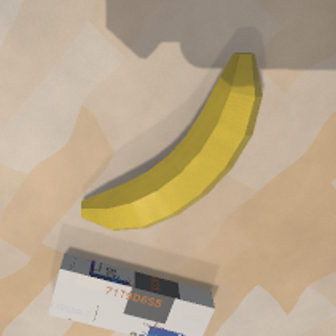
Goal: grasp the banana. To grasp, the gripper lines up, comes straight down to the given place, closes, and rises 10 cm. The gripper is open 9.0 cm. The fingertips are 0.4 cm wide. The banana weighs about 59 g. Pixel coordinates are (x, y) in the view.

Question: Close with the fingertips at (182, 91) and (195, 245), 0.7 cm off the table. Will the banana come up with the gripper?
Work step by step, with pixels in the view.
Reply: Way in: clear.
The fingers overlap it by 2.0 cm from their tips.
Width at the pads: 4.0 cm
Once gripped, the pads press on it about 20° from head-on.
Weight: about 59 g
Center of mass: (181, 167), 0.6 cm horizontally from the middle of where it's gripped
The pads can hold that.
Answer: Yes.
